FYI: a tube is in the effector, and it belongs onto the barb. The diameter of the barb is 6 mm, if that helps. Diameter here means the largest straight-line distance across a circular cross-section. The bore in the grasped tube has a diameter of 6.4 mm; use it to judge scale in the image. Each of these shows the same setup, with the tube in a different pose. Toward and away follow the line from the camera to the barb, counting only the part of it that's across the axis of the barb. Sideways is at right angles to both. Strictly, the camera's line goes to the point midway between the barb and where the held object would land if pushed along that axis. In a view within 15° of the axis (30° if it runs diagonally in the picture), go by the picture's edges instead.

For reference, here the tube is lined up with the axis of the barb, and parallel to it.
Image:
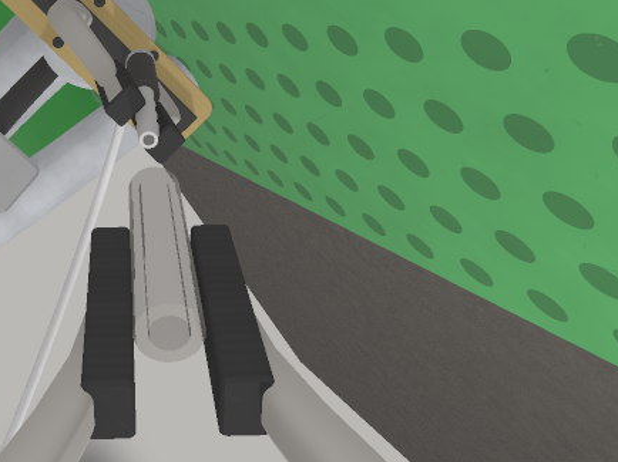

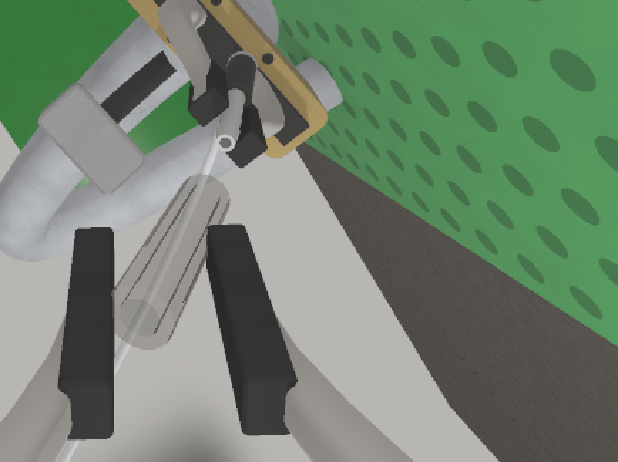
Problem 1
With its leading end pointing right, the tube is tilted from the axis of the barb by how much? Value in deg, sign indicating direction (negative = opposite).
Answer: 7.3
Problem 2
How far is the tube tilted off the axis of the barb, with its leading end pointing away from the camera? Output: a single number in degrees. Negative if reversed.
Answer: 3.5
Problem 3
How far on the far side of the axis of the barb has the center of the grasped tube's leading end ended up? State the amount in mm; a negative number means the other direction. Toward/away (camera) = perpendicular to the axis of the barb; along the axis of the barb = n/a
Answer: 0.0
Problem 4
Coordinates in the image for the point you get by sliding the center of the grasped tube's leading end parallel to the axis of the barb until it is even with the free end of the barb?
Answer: [218, 141]
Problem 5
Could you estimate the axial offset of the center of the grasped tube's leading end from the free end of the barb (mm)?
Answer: 26.7

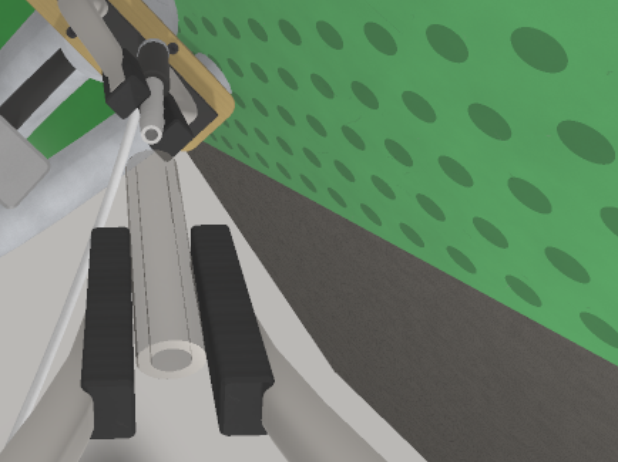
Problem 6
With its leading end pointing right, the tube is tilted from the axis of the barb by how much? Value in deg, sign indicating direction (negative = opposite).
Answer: -5.3
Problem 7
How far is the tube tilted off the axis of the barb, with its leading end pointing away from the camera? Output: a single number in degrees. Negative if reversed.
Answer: -16.0
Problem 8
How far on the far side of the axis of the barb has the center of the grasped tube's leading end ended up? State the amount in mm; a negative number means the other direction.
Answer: 1.9
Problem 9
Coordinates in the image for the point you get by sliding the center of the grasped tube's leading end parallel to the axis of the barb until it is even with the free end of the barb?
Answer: [151, 142]
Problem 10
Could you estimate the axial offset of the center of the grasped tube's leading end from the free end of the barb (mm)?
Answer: 11.7

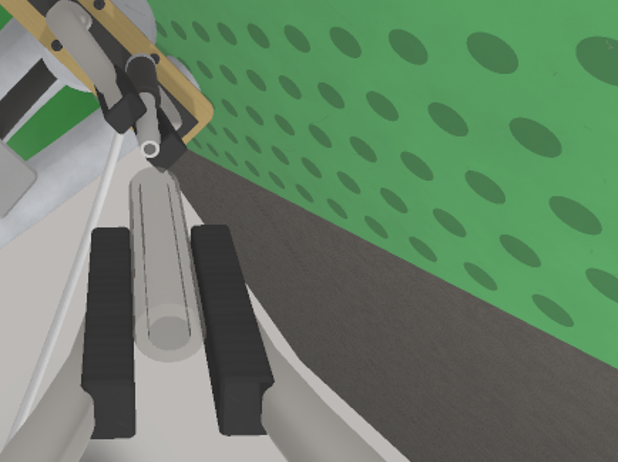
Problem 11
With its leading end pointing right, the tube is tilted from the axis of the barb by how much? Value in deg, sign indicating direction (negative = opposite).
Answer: 0.0
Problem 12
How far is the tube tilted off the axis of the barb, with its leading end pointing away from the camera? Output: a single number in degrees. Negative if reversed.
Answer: 0.0
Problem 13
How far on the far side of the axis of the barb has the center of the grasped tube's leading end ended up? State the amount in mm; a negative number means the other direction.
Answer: 0.0
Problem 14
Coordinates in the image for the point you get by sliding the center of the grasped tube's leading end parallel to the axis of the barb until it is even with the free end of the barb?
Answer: [149, 149]
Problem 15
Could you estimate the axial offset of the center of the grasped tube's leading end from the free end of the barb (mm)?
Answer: 18.2

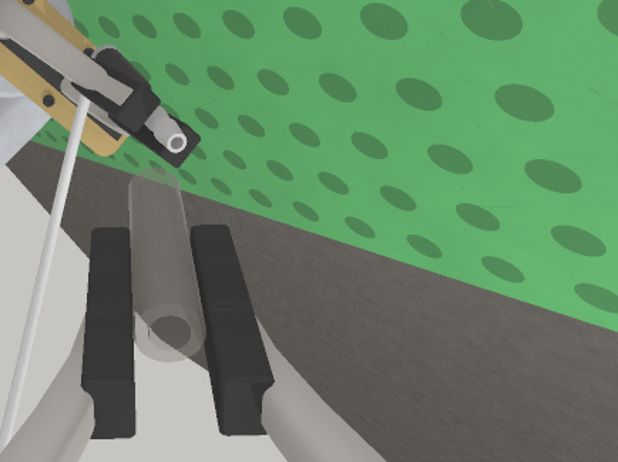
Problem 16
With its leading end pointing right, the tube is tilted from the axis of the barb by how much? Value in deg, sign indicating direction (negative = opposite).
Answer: 13.6
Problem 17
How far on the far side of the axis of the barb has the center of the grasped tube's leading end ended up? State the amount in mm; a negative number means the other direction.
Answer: 2.1
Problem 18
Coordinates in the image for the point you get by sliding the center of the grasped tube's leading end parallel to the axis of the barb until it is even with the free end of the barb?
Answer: [146, 177]
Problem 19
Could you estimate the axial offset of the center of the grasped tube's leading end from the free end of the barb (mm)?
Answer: 5.1

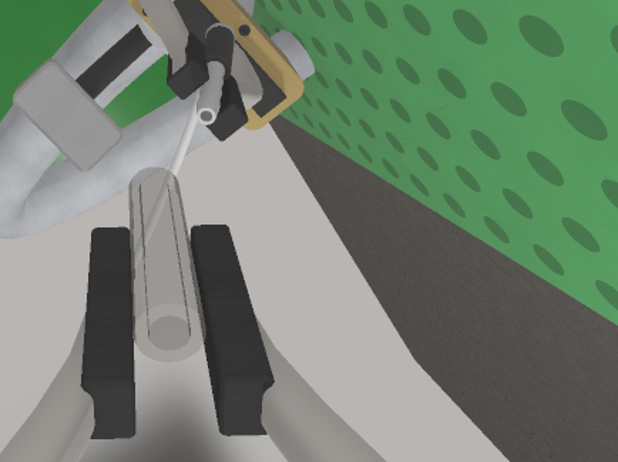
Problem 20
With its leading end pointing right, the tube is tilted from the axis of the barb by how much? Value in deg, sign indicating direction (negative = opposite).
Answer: -11.6
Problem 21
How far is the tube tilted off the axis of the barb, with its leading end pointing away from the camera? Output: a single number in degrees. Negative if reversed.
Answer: 5.2
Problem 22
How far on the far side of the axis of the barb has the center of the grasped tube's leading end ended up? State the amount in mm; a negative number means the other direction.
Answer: 6.8
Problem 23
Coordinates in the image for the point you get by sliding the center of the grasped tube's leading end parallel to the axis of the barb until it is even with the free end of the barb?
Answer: [170, 131]
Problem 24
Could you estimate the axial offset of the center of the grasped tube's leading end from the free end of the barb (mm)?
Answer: 25.7

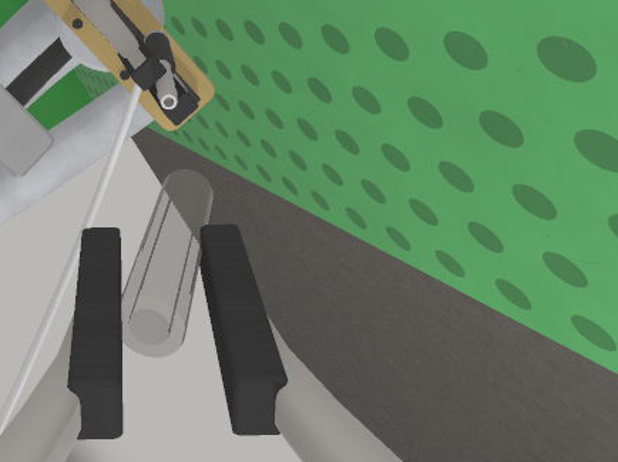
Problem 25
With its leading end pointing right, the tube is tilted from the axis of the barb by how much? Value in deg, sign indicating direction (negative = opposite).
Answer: 13.7
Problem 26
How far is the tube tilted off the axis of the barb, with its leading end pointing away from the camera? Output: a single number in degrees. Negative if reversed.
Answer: 4.3
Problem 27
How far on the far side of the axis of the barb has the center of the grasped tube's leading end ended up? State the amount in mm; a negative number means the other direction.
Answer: -0.1
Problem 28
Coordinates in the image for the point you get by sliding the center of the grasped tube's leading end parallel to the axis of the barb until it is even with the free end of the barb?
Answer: [168, 101]
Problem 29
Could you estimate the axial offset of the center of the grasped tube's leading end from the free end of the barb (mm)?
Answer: 49.4
